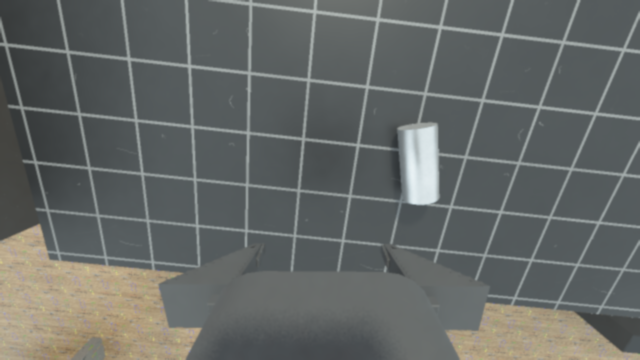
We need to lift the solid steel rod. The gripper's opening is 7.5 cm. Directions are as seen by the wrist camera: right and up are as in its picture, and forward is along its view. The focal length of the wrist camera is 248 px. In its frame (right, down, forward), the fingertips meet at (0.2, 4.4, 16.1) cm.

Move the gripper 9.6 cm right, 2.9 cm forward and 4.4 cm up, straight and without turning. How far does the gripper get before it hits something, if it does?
All the way

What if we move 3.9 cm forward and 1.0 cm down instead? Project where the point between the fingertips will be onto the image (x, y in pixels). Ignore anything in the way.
(322, 246)

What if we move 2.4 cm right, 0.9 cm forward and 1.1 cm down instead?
(358, 259)

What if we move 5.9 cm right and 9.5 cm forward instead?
(379, 222)

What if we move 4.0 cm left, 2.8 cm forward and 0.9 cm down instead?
(269, 248)

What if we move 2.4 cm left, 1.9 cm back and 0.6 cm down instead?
(281, 267)

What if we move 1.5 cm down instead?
(322, 270)

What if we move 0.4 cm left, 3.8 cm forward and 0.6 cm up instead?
(317, 227)

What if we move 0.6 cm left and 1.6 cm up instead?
(313, 223)
